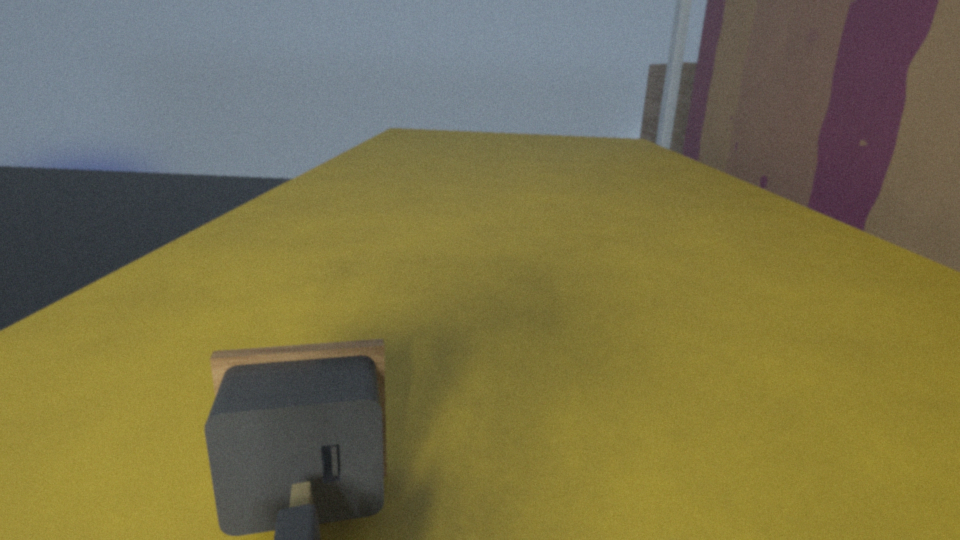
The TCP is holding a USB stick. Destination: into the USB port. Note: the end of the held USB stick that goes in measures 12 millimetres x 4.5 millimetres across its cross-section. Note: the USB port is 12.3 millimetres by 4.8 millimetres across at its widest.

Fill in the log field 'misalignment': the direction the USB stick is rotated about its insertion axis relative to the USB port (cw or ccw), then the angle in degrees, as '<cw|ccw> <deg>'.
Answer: ccw 2.4

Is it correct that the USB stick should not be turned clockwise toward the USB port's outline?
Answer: No

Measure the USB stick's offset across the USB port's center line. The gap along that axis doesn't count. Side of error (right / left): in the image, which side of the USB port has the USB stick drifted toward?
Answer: Left

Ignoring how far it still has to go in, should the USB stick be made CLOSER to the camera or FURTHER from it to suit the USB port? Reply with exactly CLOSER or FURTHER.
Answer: CLOSER
